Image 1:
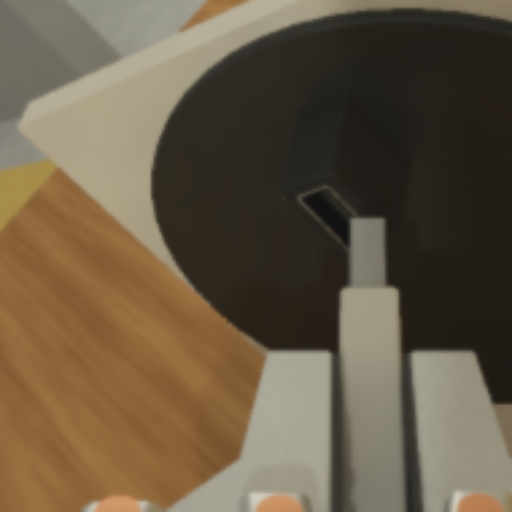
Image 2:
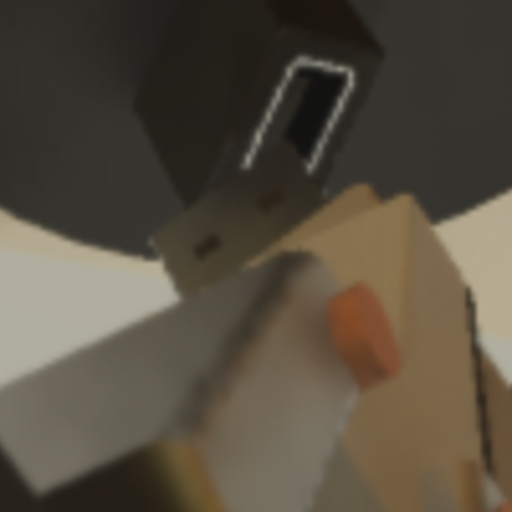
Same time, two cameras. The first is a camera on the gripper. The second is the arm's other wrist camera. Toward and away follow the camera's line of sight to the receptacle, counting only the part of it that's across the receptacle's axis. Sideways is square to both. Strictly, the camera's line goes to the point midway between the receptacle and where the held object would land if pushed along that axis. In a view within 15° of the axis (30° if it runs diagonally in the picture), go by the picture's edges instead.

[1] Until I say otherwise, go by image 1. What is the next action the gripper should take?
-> Tilt the gripped plug's rear end 9° left, pivoting on its tip. Roll it 37° counterclockwise, as seen from its rear end. Shift the gripped plug 4.4 mm left and 6.3 mm away from the camera. Then guide it straight in.
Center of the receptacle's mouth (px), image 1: [338, 219]
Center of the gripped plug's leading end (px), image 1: [366, 245]
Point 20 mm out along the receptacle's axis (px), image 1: [314, 342]
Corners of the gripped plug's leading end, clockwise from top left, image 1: [350, 217], [384, 217], [382, 272], [348, 272]
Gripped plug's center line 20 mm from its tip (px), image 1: [368, 384]
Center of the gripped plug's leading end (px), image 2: [232, 208]
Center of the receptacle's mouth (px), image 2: [290, 139]
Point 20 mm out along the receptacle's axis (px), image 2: [391, 304]
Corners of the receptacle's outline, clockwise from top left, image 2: [296, 60], [352, 73], [285, 216], [228, 205]
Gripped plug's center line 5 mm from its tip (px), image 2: [252, 242]
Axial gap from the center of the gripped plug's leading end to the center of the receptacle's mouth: 8.4 mm
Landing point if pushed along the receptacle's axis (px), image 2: [196, 141]
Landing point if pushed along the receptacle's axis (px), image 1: [375, 196]
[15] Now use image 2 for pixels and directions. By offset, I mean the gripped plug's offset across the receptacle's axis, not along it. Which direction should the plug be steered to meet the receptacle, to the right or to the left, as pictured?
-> It should be steered to the right.
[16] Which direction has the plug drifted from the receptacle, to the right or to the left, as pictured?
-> It has drifted to the left.
